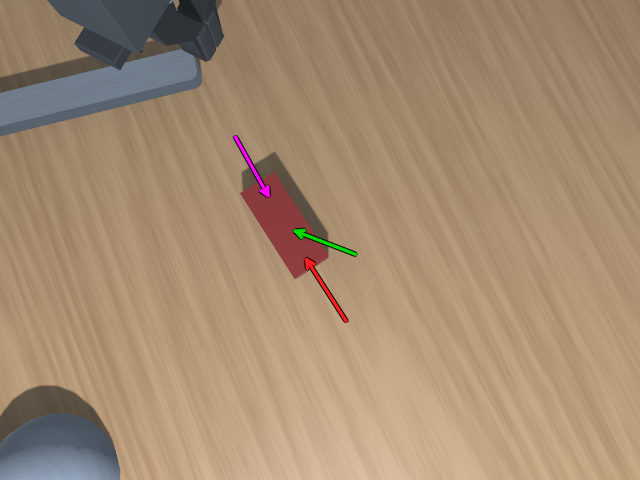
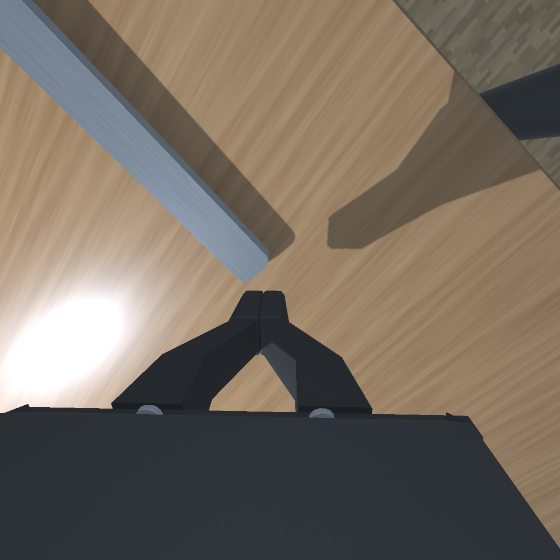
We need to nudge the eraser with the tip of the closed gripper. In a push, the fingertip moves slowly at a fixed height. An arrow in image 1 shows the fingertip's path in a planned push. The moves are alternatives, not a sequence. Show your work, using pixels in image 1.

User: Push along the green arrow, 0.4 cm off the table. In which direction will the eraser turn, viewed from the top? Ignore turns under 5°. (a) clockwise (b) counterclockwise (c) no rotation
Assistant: Center of mass: [284, 226]
Path: [355, 254] to [295, 231]
The line of the push goes through the center of mass.
The fingertip meets that side 54° from head-on, so it slides along it, and the force ends up left of the center of mass.
That turns it clockwise.
Answer: a

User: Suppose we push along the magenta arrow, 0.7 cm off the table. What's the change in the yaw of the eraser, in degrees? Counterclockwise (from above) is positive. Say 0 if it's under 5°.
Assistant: Center of mass: [284, 226]
Path: [235, 137] to [268, 195]
The line of the push goes through the center of mass.
That leaves almost no lever to turn it.
Answer: 0
